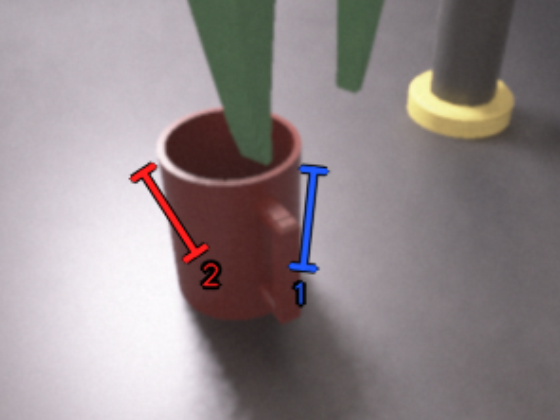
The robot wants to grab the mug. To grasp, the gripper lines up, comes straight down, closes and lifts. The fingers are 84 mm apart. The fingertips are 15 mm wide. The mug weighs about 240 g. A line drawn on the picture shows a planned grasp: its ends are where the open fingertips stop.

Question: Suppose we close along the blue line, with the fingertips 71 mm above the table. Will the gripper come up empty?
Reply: Yes.
